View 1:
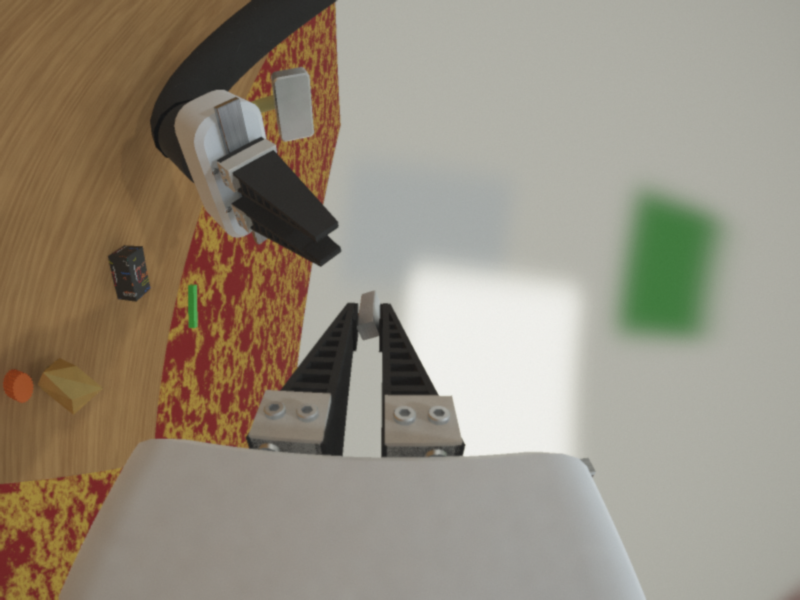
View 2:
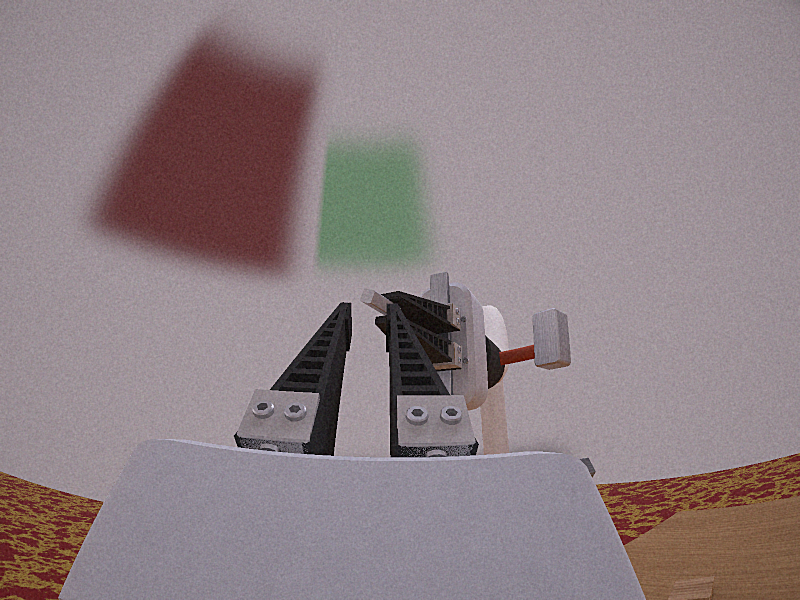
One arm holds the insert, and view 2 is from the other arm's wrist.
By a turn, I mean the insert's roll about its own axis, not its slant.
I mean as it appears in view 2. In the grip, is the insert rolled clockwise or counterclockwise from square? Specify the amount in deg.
Clockwise, 20°
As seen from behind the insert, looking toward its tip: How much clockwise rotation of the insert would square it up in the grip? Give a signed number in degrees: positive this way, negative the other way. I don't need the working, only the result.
20
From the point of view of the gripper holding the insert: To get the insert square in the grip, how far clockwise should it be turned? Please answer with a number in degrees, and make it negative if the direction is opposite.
20
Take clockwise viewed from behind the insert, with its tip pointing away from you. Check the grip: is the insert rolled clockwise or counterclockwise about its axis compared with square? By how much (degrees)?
Counterclockwise, 20°
